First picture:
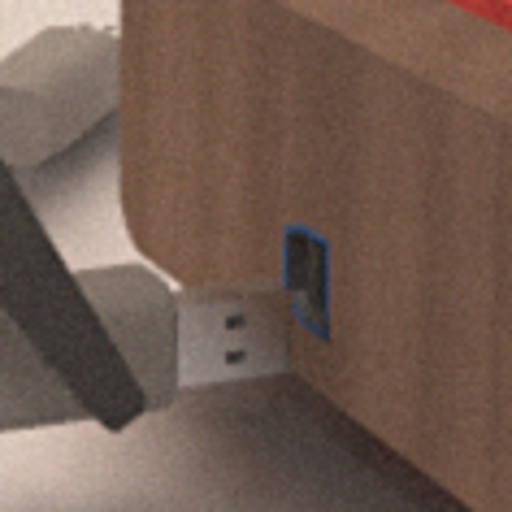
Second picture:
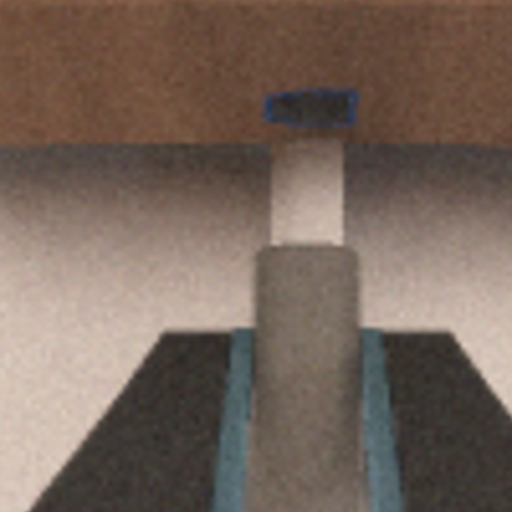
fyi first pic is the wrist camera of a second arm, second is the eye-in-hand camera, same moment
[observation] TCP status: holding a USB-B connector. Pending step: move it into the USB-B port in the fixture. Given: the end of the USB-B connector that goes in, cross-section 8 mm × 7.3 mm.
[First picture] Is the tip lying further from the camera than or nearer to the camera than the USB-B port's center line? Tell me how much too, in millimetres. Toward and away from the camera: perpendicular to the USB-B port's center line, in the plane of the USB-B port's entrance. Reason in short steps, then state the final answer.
The first picture: tip at (274, 318), USB-B port at (306, 276)
The second picture: tip at (307, 149), USB-B port at (310, 108)
Let g be the gap along the axis, d the offset away from the first picture's camera, and s the offset downward in the first picture
s ≈ 3.5 mm
In the first picture it looks 3.5 mm out along the axis: 0.9 g + 0.43 d = 3.5
In the second picture it looks -0.3 mm across the axis (right is positive): -0.92 d + 0.38 s = -0.3
Solving: g = 3.0 mm, d = 1.8 mm
Final answer: 1.8 mm further

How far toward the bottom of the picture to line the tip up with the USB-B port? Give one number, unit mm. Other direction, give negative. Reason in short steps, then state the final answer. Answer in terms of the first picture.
Tip at (274, 318), USB-B port at (306, 276)
Gap along the axis ≈ 3.1 mm
Pushed straight in, it lands at (304, 314)
Its miss has a component of 37.4 px toward the bottom of the picture
Scale that way ≈ 10.58 px/mm
Offset = 37.4 / 10.58 = 3.5 mm
Final answer: -3.5

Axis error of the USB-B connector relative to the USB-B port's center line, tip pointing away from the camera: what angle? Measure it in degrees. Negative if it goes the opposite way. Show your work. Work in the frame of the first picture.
Tip at (274, 318)
20 mm back along its center line: (76, 346)
If it were straight, that would be at (76, 346)
The difference has a component of 0.0 px nearer to the camera
At about 3.89 px/mm, that's 0.0 / 3.89 = 0.0 mm
Its rear end leans asin(0.0 / 20) = 0° that way
Final answer: 0
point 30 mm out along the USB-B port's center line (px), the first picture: (7, 317)
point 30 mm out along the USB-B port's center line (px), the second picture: (310, 398)
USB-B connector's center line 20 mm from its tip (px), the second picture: (307, 337)
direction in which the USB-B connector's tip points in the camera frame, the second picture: [0.00, -0.98, 0.20]
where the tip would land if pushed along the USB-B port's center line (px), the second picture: (307, 121)
